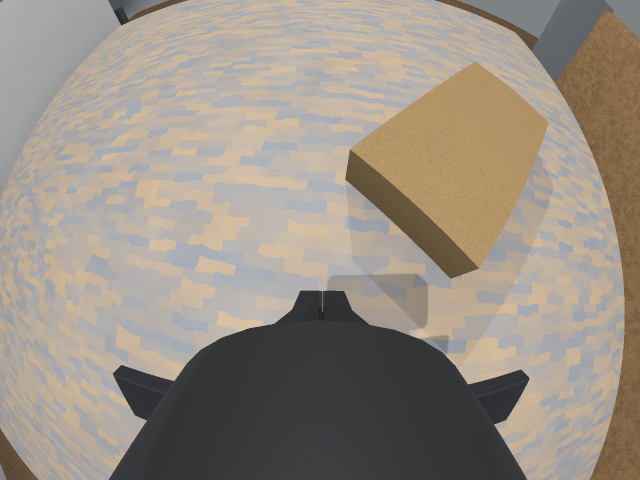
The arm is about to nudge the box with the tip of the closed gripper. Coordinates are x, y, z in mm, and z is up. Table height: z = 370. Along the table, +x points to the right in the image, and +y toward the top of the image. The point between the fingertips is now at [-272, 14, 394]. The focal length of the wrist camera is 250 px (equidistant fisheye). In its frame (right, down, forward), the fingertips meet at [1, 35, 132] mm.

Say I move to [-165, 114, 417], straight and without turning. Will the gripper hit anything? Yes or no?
Yes

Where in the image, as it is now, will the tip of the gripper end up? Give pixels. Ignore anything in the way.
[477, 140]
